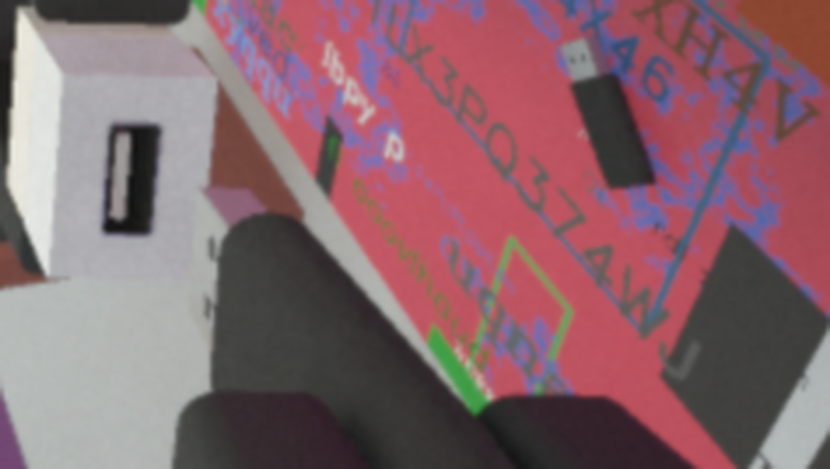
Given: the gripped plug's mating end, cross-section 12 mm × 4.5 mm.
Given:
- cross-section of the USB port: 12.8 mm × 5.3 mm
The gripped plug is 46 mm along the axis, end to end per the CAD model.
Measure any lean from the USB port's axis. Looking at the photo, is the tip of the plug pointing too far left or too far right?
It's pointing too far right.

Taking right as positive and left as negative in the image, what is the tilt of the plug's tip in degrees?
3°

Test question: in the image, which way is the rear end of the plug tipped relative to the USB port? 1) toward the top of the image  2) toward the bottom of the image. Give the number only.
1

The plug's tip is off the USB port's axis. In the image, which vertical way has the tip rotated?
Down

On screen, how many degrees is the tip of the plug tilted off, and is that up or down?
4°, down

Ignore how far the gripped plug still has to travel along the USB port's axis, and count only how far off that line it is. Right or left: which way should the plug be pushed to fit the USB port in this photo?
It should be pushed to the left.

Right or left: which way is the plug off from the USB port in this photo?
It's off to the right.

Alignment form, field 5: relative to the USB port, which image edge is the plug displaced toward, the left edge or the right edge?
Right edge

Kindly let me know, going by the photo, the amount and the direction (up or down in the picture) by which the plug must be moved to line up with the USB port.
Down, 3.7 mm

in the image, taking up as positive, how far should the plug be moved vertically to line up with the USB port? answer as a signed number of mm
-3.7 mm

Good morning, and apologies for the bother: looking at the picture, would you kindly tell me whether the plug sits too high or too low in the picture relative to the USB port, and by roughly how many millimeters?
Too high, by 3.7 mm
